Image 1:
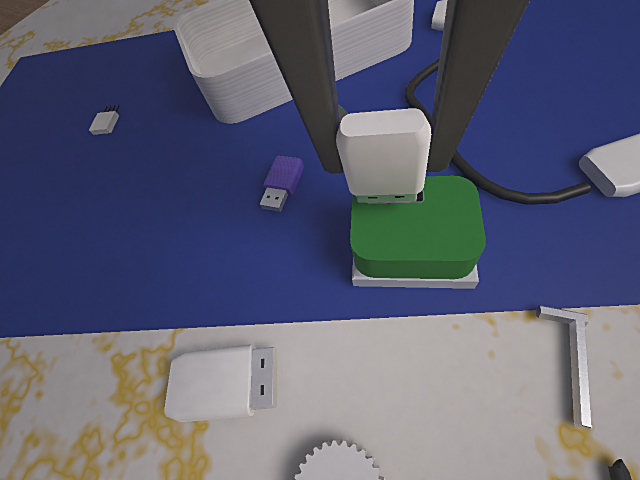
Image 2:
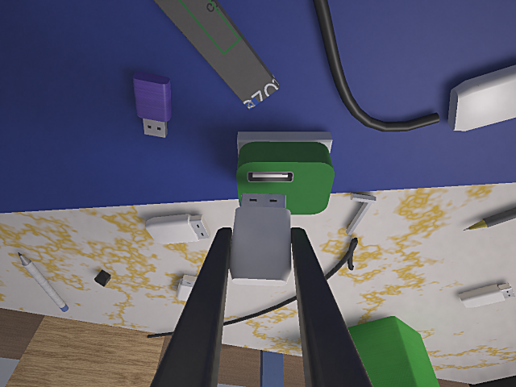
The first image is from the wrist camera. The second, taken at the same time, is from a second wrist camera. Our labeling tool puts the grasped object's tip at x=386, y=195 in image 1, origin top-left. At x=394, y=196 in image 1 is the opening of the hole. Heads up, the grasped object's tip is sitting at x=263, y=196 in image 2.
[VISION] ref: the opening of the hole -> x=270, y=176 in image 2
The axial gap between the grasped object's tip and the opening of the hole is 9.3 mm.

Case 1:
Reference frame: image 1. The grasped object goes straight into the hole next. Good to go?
Not yet. Swing the grasped object's rear end 9.1° to the far side, pivoting on its tip. Move the grasped object 3.4 mm right and 6.3 mm to the far side. Then slide it straight in.

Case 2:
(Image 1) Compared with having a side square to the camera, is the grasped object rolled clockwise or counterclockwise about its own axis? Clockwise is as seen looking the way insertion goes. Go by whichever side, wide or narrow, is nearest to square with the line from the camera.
Clockwise
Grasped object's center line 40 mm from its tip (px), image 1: x=382, y=136
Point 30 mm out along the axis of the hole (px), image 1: x=396, y=148
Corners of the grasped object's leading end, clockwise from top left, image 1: x=357, y=189, x=416, y=187, x=416, y=201, x=357, y=203
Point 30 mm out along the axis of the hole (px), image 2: x=270, y=218
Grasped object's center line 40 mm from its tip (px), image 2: x=260, y=268
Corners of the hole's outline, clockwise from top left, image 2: x=247, y=172, x=292, y=172, x=292, y=181, x=248, y=181
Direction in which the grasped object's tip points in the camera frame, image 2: [0.05, -0.80, 0.59]
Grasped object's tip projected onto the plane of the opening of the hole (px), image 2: x=263, y=185
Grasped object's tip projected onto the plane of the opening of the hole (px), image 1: x=386, y=207

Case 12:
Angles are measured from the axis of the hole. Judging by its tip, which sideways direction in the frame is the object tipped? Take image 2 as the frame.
Right

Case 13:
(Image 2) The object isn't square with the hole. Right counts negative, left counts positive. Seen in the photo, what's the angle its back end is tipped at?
1.7°
